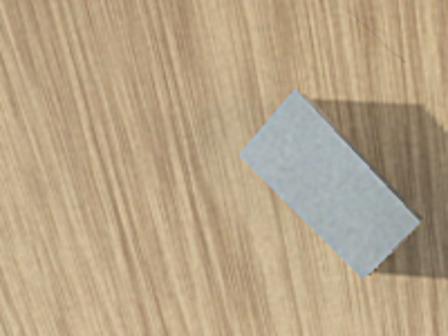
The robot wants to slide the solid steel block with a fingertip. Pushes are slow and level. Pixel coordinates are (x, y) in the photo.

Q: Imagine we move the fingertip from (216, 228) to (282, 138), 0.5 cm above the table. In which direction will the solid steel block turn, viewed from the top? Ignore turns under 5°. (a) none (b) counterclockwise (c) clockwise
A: c
